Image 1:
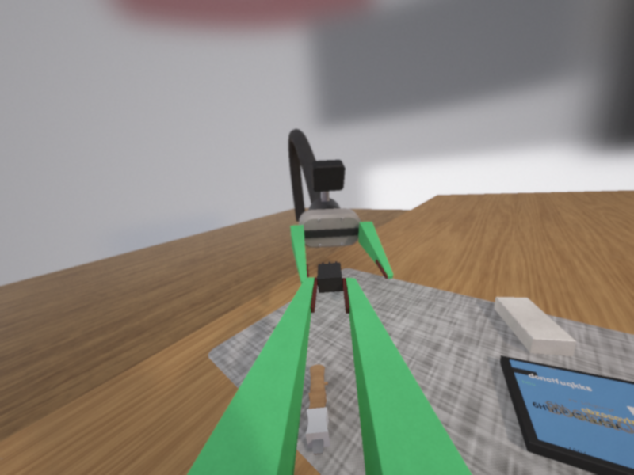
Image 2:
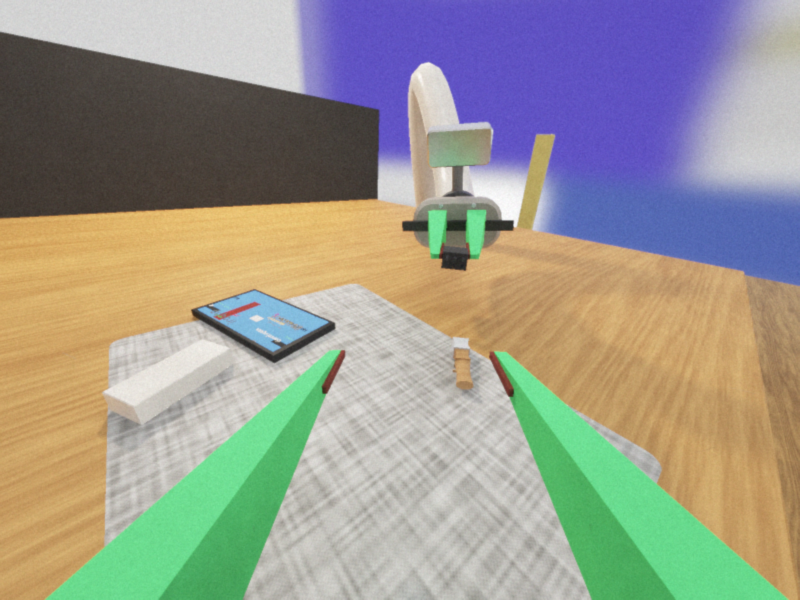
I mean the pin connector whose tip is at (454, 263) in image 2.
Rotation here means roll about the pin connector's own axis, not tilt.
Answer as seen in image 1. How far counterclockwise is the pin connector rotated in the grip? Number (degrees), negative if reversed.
+5
